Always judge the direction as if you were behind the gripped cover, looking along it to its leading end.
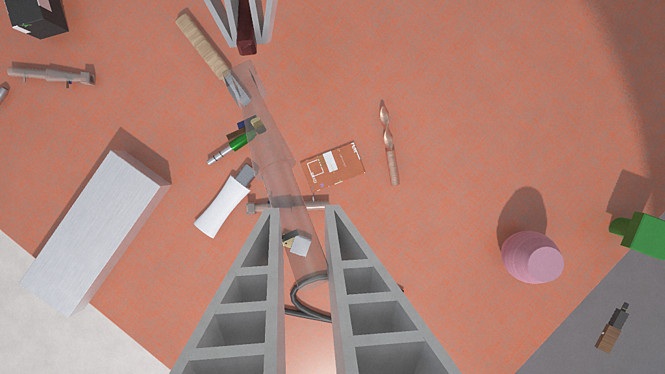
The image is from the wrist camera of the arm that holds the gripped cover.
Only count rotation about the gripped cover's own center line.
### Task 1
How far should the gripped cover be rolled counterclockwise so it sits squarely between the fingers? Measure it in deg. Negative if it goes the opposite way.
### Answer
-16
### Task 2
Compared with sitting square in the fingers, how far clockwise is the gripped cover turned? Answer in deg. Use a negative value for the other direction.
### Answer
-16
